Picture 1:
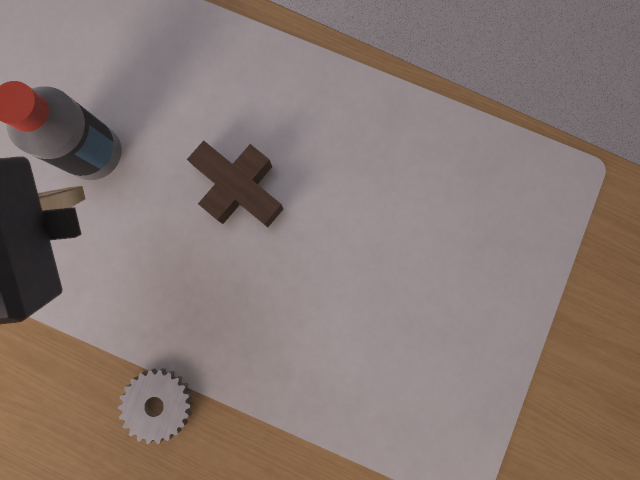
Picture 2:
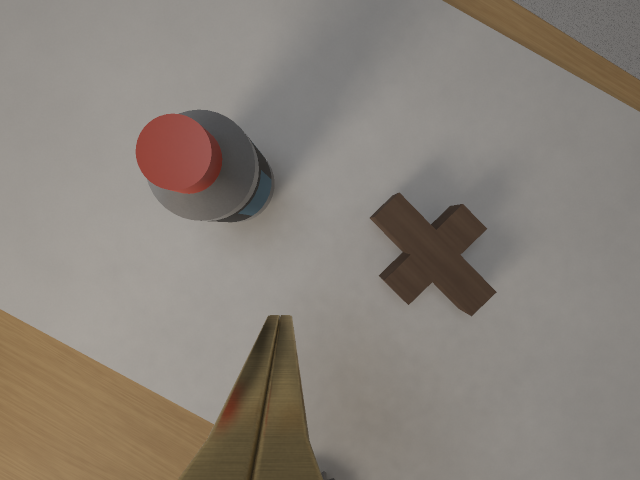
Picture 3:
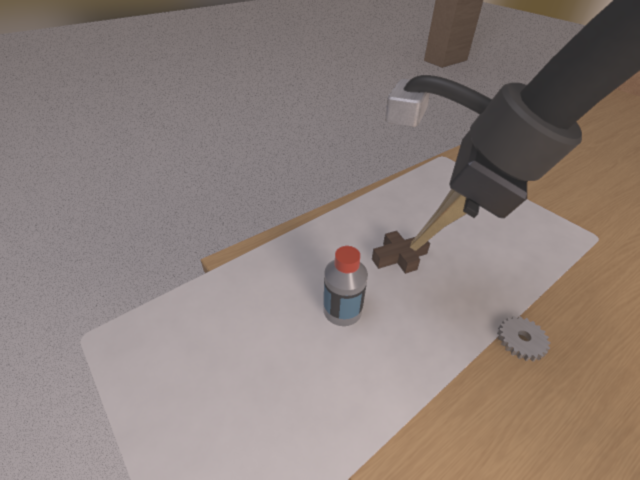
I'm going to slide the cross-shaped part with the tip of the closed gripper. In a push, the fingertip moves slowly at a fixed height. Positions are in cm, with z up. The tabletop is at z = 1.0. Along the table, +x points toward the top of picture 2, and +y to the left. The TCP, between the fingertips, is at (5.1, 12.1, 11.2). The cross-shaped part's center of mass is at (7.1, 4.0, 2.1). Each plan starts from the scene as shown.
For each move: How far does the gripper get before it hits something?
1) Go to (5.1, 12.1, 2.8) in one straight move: All the way
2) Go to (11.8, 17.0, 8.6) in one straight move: About 5.9 cm
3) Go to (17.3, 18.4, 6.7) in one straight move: About 5.9 cm
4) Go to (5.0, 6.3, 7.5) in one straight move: All the way
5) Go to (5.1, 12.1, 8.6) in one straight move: All the way
